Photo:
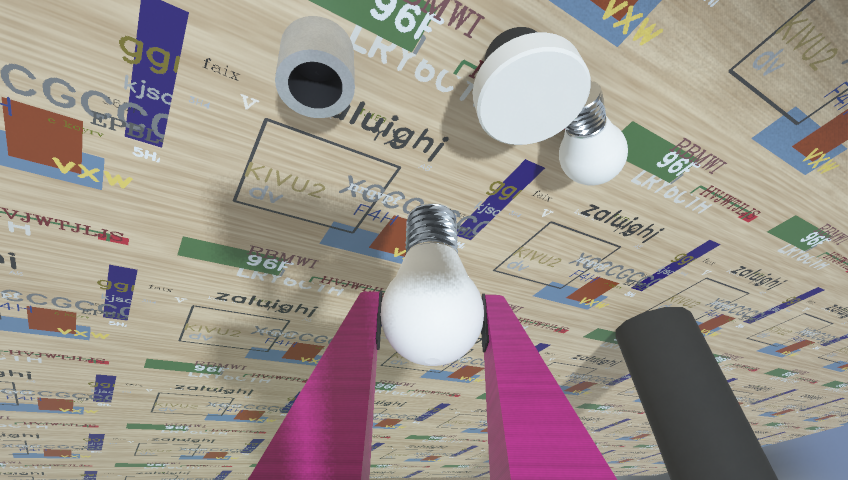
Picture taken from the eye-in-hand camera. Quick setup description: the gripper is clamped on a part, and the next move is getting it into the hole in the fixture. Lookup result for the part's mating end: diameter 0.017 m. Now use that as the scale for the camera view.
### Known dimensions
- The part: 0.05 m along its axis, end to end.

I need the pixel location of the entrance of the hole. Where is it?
(315, 86)
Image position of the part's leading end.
(431, 218)
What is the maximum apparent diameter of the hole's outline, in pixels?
55
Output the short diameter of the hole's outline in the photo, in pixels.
46
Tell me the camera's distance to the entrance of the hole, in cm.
16.8 cm
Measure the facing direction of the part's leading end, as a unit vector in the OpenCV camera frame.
[0.01, -0.79, 0.62]
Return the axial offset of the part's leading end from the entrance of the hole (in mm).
42.9
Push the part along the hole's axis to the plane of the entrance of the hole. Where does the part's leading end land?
(418, 135)
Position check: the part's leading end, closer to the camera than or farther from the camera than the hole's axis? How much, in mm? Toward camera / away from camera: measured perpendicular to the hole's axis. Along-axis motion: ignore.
23.1 mm farther
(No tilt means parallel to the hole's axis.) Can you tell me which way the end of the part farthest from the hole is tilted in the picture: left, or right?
Left
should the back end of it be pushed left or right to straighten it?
right
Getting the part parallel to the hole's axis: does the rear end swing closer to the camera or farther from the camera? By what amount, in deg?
1° farther
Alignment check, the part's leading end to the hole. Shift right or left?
Left
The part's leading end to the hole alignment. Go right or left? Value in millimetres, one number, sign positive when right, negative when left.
-36.4
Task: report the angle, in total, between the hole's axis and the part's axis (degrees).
7
